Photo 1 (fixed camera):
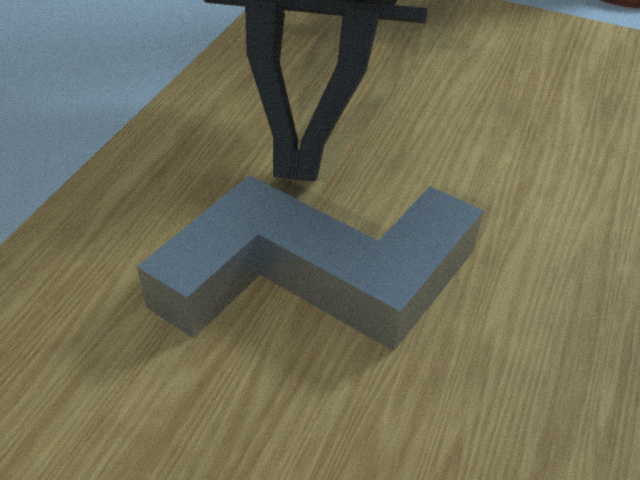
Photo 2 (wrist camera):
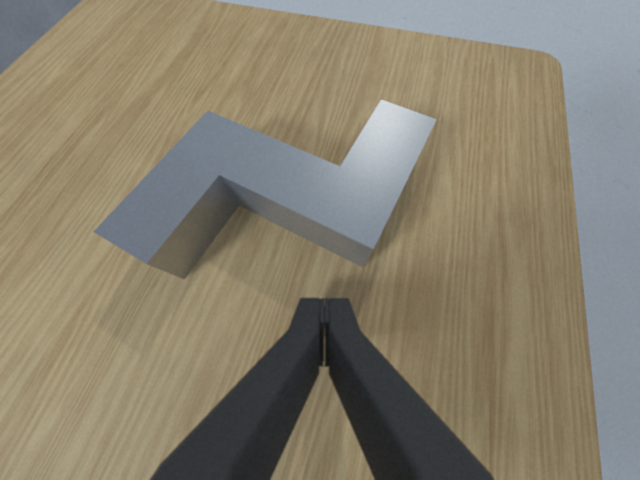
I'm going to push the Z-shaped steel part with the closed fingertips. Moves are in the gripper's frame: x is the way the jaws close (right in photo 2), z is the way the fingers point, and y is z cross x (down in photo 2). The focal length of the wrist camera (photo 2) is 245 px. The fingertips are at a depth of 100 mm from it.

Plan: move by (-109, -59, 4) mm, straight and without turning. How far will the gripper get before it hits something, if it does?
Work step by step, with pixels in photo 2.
Path of the gripper's tip: (324, 318) to (24, 168)
Height above the table: 7 mm to 40 mm
After 57 mm, a finger hits the Z-shaped steel part at (167, 237).
Answer: About 57 mm

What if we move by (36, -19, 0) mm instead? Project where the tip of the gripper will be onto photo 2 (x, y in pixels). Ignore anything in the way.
(417, 276)

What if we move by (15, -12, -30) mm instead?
(377, 346)

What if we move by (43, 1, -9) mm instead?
(438, 336)

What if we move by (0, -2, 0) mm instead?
(324, 315)

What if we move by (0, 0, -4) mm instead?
(324, 325)
